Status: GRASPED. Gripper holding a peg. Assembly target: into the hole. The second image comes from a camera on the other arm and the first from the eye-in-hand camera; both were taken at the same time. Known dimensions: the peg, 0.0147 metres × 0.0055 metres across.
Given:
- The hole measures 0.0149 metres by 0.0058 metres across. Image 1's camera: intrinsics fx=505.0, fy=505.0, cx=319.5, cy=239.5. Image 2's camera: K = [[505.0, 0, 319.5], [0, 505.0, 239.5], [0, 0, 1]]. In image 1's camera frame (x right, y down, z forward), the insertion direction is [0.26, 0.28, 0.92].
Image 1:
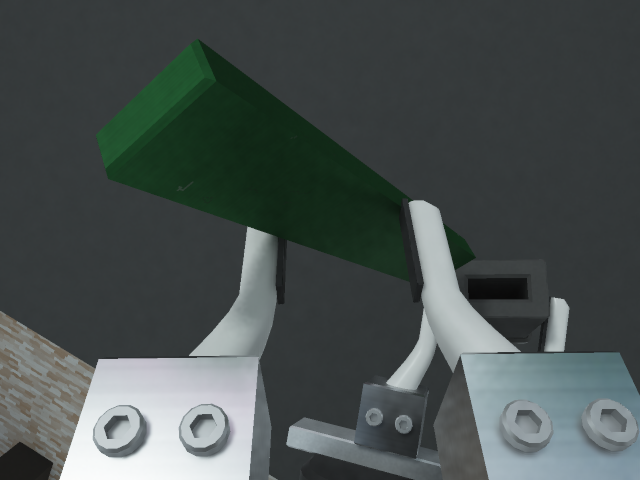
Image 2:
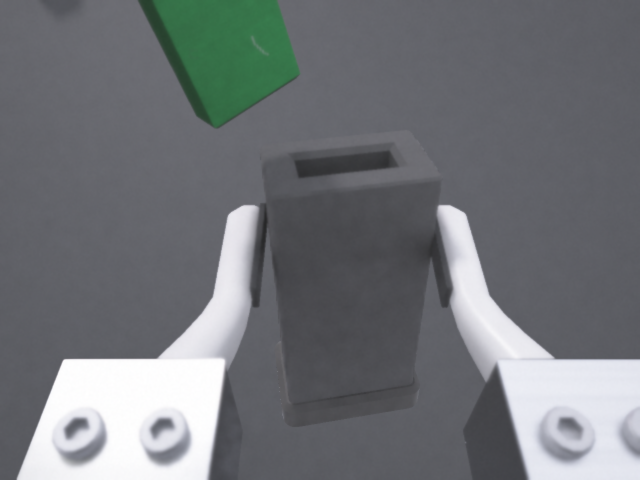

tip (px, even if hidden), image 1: [445, 264]
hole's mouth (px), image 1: [497, 288]
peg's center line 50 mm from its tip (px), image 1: [363, 220]
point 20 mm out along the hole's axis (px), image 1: [503, 270]
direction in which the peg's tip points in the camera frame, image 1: [0.49, 0.19, 0.85]
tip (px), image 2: [250, 98]
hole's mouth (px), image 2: [346, 159]
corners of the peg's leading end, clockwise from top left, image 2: [203, 119], [279, 71], [295, 78], [218, 128]
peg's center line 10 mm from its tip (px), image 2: [222, 29]
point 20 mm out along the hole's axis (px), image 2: [347, 15]
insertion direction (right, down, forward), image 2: [0.02, 0.78, 0.62]
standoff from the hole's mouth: 8.7 mm
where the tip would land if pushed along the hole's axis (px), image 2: [256, 153]
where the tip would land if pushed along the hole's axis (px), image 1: [446, 271]
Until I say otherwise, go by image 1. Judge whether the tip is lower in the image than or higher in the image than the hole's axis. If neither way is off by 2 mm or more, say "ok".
higher
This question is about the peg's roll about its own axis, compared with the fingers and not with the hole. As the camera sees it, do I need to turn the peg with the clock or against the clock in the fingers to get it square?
with
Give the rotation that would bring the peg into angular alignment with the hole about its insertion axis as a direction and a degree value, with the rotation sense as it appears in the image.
clockwise 28 deg
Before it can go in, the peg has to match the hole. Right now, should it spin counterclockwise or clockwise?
clockwise
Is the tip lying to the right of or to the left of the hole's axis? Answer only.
left
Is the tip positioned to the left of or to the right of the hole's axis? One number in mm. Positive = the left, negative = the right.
12.6
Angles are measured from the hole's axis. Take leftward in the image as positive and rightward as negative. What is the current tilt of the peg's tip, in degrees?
-15°
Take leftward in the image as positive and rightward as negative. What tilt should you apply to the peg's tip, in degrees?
15°
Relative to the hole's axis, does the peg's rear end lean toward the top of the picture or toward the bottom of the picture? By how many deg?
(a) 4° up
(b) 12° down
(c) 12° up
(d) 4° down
d
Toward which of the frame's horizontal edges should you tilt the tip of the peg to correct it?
Toward the bottom edge
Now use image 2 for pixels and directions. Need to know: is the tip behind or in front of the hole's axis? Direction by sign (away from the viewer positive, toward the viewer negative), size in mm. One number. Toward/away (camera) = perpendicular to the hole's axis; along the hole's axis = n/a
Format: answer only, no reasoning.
3.1
